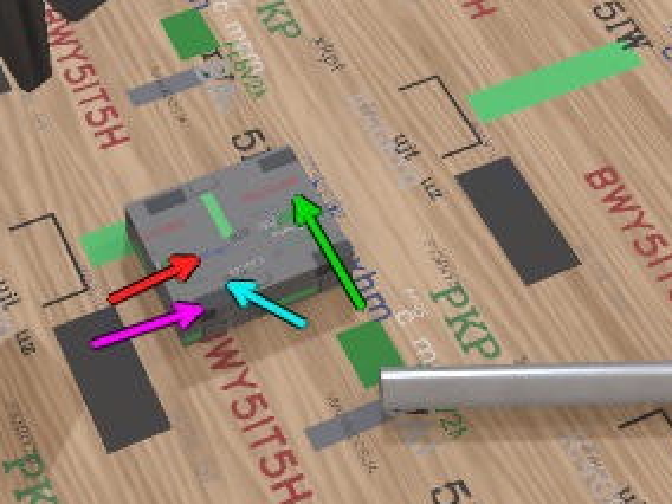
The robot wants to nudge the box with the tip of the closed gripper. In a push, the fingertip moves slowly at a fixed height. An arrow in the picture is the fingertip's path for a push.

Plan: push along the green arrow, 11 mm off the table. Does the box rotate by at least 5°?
Yes.
